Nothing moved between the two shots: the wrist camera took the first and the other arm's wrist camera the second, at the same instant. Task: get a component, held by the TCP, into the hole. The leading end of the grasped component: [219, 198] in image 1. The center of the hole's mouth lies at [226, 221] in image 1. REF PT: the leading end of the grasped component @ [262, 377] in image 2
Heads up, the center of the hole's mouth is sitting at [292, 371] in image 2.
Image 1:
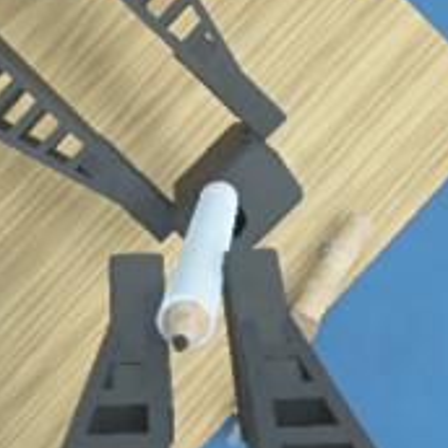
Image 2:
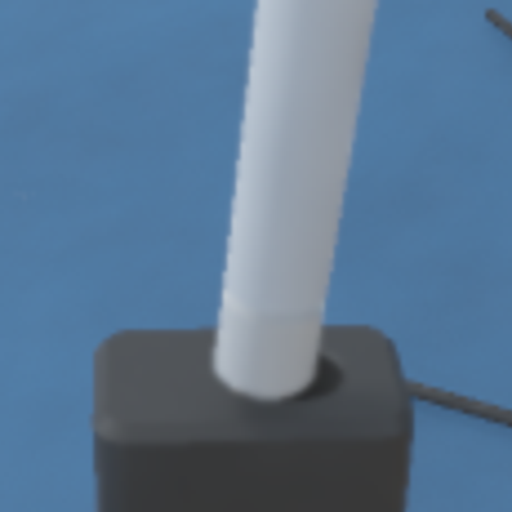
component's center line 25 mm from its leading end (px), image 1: [211, 227]
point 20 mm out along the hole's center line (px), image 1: [231, 244]
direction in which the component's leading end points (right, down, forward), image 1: [0.15, -0.27, 0.95]
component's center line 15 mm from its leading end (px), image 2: [285, 218]
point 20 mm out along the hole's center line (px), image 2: [301, 156]
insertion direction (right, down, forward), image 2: [0.01, 0.79, 0.61]
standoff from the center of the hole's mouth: 2.7 mm
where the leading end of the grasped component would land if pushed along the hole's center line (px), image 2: [261, 404]
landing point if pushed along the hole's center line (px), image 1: [218, 196]
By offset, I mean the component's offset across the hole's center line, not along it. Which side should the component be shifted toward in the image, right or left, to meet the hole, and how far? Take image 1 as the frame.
Right, 1.8 mm
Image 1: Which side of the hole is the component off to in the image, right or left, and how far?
Left, 1.8 mm
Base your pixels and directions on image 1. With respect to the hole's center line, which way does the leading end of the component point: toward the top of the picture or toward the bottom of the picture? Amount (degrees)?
1.2 deg up
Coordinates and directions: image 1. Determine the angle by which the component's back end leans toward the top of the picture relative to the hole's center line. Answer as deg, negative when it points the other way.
-1.2
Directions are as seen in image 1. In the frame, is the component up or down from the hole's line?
It's up from the line in the frame.
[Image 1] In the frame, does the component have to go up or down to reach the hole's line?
It has to go down in the frame.
